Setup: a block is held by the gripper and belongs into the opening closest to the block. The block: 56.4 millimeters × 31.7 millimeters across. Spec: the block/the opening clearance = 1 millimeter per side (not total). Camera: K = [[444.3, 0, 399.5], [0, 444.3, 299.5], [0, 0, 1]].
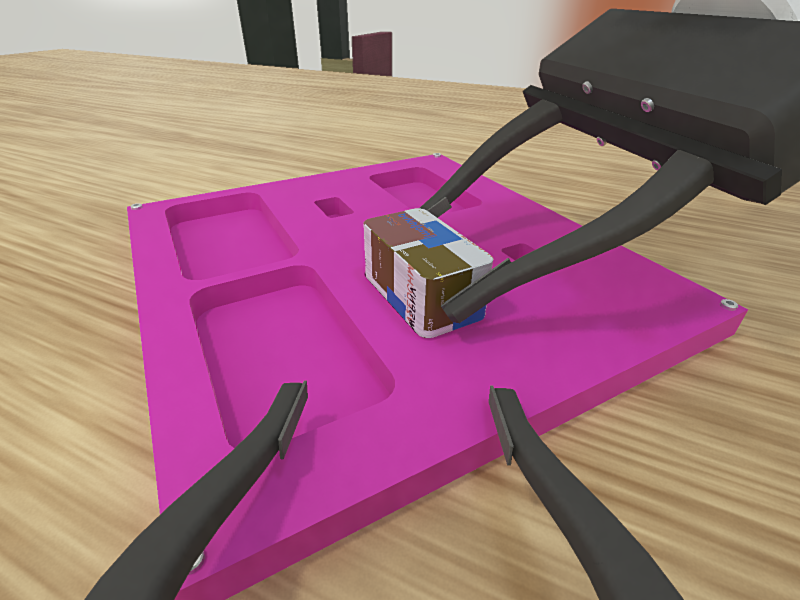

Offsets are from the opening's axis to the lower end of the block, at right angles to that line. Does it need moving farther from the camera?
Yes.
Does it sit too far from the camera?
No.
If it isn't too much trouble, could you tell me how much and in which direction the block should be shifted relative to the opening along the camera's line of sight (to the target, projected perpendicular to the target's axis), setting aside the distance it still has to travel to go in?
3.2 mm away from the camera
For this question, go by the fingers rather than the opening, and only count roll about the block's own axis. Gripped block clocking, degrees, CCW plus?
+11°
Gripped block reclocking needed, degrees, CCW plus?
-11°
